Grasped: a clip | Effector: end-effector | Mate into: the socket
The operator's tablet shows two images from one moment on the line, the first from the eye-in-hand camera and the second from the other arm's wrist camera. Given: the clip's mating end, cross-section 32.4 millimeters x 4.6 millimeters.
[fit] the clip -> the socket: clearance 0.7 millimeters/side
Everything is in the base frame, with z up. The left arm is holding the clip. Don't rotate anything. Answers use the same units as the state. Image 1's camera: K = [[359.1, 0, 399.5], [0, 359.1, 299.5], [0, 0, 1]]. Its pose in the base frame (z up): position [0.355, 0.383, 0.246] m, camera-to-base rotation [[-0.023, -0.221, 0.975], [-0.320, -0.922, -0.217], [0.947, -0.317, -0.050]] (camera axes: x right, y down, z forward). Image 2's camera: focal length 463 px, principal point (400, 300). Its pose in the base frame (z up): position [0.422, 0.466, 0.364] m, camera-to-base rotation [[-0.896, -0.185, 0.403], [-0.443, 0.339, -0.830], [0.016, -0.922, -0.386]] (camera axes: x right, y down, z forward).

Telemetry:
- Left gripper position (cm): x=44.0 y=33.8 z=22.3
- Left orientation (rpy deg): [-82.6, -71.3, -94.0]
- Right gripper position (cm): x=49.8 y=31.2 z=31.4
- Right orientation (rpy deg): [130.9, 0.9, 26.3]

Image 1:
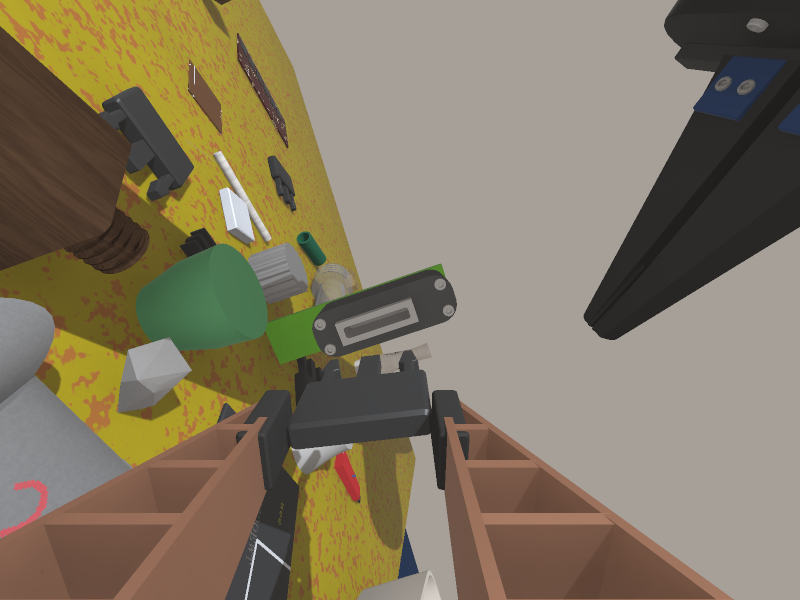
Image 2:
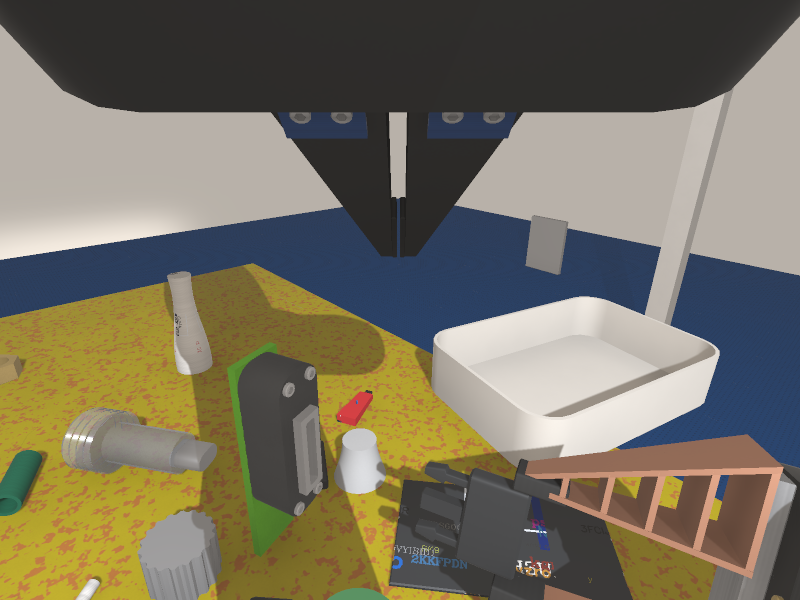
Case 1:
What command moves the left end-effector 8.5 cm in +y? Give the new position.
x=44.0 y=42.3 z=22.3
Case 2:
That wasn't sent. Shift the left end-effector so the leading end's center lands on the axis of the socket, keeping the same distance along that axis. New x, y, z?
x=44.0 y=33.6 z=22.2
